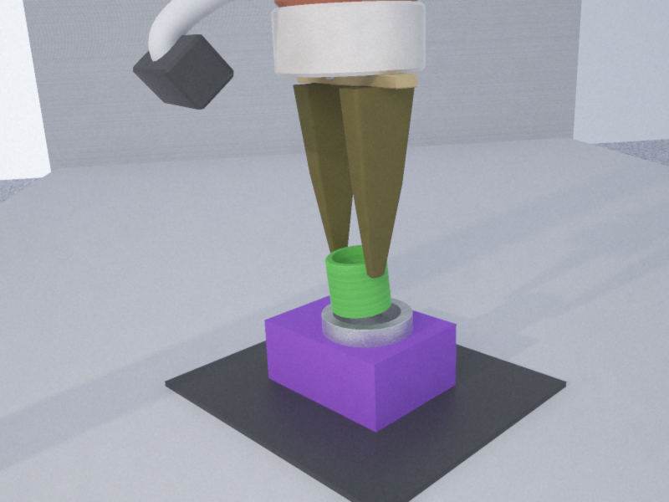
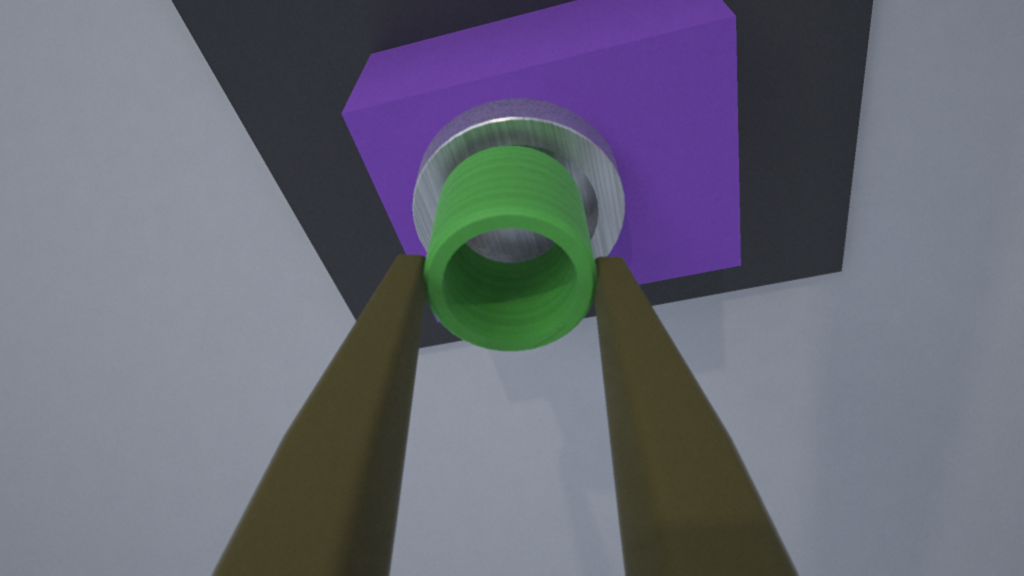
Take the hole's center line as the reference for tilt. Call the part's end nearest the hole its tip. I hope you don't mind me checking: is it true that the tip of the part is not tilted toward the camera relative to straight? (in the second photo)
Yes
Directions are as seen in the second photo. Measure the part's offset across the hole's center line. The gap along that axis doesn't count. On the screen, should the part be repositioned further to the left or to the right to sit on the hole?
It should be repositioned further to the right.
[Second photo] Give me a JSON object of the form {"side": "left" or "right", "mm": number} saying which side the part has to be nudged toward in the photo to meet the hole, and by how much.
{"side": "right", "mm": 2.0}
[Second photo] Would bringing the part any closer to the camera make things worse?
Yes
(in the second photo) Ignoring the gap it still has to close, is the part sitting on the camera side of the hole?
Yes
